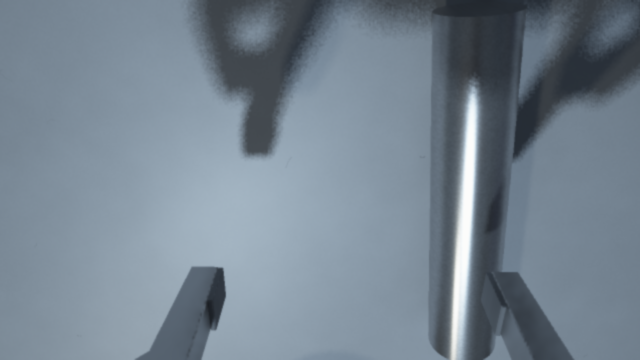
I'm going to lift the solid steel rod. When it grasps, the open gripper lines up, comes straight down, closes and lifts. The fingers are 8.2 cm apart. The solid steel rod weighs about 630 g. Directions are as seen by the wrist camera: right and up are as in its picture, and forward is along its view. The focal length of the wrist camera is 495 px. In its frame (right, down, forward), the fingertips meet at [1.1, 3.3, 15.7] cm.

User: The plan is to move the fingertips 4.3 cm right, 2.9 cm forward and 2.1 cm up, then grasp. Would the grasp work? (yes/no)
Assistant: yes

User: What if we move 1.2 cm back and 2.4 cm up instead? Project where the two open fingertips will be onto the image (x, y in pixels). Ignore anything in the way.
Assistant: [217, 208] and [496, 213]

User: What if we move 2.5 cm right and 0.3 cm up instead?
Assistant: [304, 272] and [563, 276]

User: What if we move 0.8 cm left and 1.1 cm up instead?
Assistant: [200, 247] and [458, 251]

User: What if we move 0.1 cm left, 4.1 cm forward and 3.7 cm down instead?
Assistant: [241, 351] and [446, 355]
